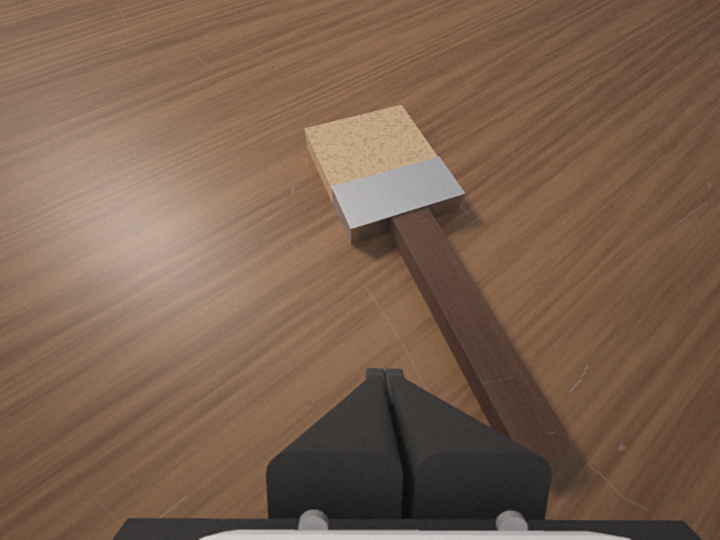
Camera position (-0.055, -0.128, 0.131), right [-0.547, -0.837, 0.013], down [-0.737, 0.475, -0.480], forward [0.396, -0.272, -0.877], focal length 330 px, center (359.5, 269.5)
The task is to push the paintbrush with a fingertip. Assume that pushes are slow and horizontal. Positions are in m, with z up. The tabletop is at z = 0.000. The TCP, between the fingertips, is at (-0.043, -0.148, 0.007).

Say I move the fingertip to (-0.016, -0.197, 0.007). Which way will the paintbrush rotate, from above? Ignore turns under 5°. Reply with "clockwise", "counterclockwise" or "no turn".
counterclockwise
